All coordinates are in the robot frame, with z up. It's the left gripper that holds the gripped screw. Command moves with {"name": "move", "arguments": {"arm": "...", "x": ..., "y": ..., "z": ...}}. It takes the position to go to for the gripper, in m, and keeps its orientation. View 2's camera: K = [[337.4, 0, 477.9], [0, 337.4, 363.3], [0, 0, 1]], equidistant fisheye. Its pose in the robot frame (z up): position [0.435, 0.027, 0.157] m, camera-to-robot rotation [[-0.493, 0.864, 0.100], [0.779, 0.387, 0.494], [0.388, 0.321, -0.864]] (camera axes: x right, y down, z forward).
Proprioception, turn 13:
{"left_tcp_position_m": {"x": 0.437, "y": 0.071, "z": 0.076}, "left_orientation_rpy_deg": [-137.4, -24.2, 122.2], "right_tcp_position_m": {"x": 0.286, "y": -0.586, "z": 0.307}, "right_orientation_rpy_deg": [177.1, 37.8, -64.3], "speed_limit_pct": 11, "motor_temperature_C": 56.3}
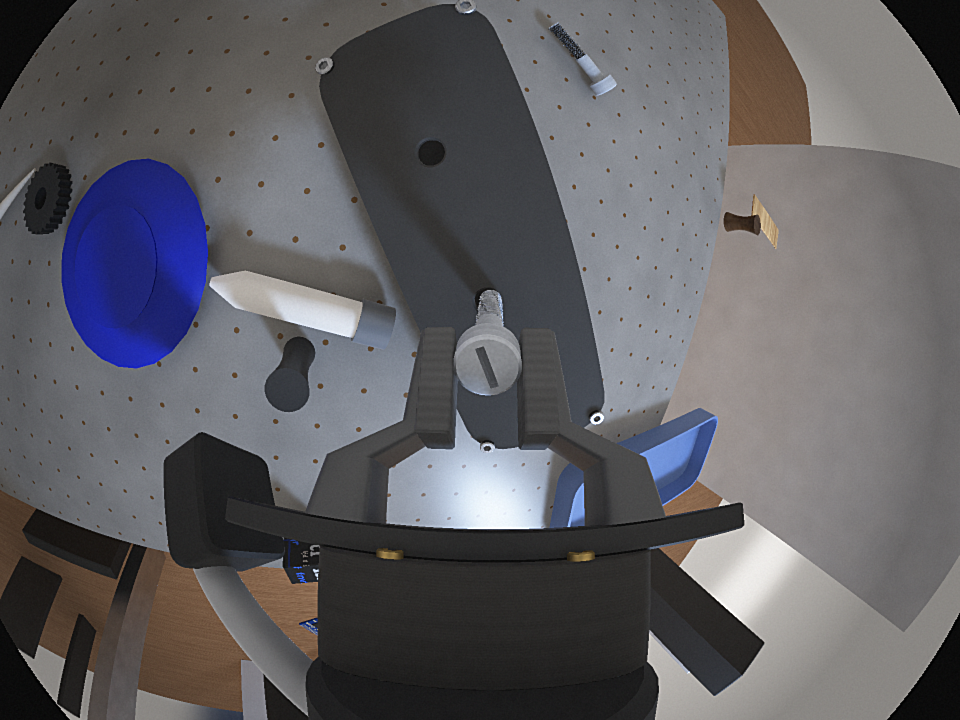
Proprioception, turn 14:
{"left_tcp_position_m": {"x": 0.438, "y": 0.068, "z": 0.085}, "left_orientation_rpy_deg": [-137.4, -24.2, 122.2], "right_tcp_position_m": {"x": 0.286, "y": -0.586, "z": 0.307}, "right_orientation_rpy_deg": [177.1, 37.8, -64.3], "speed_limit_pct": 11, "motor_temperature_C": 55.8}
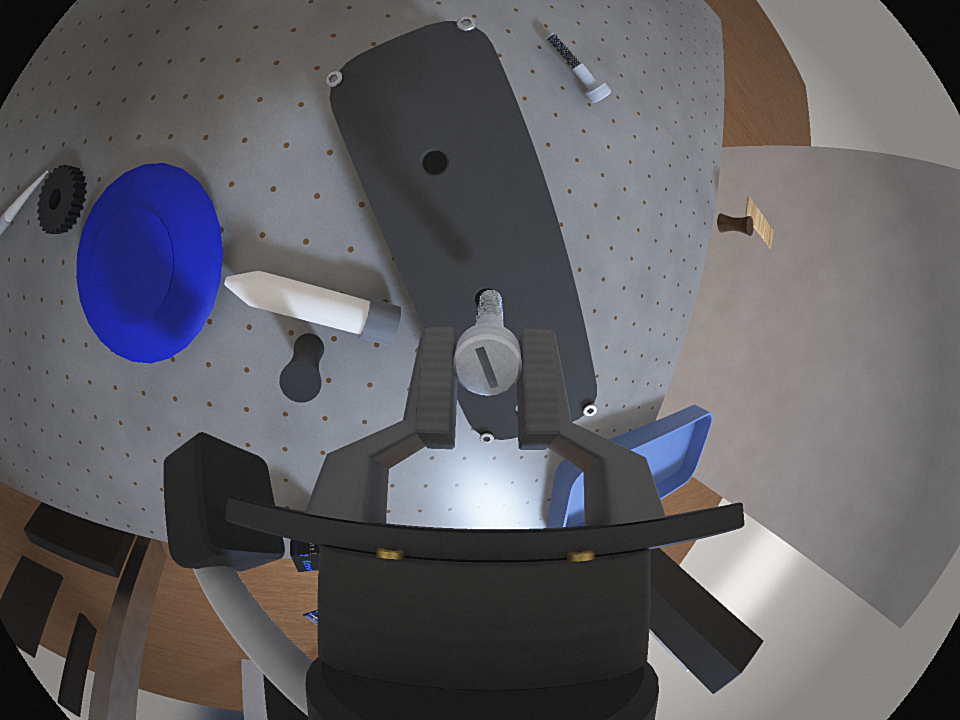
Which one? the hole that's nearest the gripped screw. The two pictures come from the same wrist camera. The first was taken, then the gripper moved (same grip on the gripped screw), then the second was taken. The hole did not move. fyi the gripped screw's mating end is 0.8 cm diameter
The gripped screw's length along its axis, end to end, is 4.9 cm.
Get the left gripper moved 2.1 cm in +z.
{"name": "move", "arguments": {"arm": "left", "x": 0.438, "y": 0.068, "z": 0.106}}
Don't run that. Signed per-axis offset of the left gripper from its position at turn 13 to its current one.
{"x": 0.001, "y": -0.003, "z": 0.009}
